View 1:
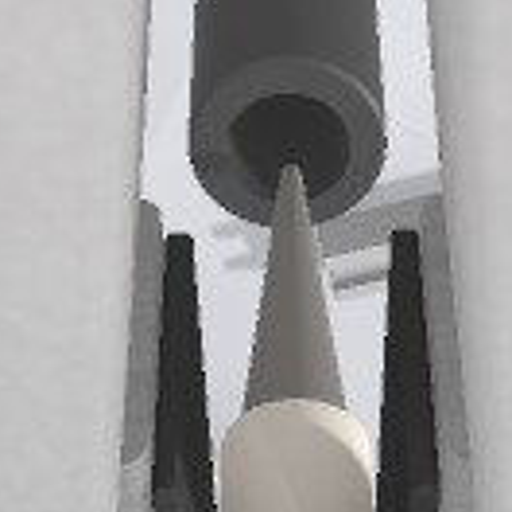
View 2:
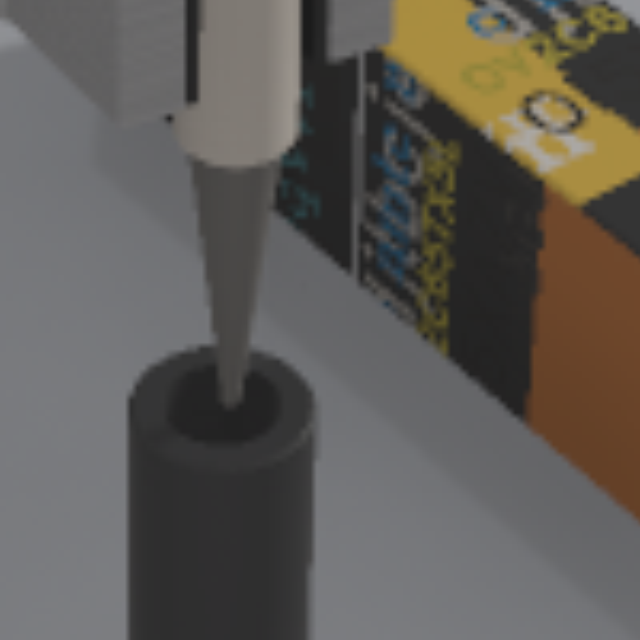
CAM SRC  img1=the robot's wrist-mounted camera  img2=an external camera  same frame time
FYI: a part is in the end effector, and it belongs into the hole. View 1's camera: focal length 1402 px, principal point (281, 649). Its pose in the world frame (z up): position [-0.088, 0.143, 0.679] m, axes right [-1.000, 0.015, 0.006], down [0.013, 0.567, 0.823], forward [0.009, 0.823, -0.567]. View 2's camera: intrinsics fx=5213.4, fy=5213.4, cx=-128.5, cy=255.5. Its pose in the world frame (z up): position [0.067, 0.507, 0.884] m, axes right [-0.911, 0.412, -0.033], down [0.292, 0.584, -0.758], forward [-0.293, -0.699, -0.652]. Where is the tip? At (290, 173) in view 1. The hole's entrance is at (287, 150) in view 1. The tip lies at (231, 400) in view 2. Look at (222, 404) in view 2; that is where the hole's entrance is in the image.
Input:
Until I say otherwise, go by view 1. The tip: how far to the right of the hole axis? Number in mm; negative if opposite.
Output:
0

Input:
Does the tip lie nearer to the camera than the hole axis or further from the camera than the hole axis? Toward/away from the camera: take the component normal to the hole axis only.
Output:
Further

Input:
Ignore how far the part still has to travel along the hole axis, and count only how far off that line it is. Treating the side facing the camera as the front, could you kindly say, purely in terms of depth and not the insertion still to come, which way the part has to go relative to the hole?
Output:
Toward the front

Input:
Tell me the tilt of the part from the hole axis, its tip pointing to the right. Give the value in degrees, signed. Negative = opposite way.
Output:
0.0
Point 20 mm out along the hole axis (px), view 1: (289, 322)
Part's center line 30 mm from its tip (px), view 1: (295, 450)
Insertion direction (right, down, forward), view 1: [-0.01, -0.82, 0.57]
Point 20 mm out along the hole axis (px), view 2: (224, 227)
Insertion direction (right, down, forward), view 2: [0.03, 0.76, 0.65]
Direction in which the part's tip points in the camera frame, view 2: [0.03, 0.76, 0.65]
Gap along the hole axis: 1 mm
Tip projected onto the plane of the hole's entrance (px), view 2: (231, 411)
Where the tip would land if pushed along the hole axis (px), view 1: (290, 162)
